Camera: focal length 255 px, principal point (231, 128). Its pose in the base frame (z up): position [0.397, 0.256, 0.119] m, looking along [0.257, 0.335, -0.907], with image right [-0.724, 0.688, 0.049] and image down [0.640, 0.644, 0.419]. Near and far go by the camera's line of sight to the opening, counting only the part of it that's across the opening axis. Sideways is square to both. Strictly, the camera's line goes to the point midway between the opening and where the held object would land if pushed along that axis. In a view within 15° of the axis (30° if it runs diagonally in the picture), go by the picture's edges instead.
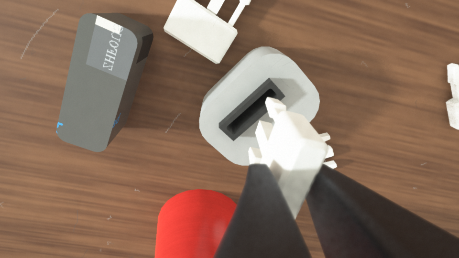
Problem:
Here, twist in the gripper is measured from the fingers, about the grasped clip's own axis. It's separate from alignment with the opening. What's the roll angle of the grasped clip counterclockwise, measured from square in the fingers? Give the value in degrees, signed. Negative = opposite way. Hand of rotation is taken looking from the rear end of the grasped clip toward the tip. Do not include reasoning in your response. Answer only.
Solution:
-13

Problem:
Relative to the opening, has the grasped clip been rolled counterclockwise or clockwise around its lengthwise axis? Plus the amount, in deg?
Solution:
Counterclockwise, 31°

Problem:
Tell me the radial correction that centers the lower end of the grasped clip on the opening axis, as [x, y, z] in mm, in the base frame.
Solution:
[2.2, -0.2, 0.0]

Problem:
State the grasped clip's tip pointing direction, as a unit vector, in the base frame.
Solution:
[0.00, 0.00, -1.00]

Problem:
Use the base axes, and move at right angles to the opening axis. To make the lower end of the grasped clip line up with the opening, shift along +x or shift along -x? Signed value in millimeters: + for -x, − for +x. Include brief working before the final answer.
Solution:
Move right ≈ -2.1 mm, along [-0.92, 0.39, 0.00]
Move farther from the camera ≈ 0.7 mm, along [0.39, 0.92, 0.00]
x: -2.1 × -0.92 + 0.7 × 0.39 = 2.2 mm
=> -2.2

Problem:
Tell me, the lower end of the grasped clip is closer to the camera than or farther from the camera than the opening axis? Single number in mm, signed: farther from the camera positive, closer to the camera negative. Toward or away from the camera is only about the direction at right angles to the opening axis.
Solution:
-0.7

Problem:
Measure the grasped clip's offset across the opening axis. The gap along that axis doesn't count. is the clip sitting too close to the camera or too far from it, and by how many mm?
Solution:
too close to the camera, 0.7 mm

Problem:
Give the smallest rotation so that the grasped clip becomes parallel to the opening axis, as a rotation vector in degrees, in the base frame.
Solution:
[0, 0, 0]
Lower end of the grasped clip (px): (262, 127)
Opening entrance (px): (251, 112)
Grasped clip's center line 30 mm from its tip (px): (284, 182)
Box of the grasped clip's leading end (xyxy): [248, 96, 279, 154]
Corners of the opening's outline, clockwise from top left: (225, 127), (270, 87), (278, 96), (233, 135)
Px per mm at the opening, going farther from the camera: 2.3
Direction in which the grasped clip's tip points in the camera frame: [-0.05, -0.42, 0.91]
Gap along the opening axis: 17.3 mm
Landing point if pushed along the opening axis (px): (255, 108)
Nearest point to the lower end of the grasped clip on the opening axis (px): (257, 131)
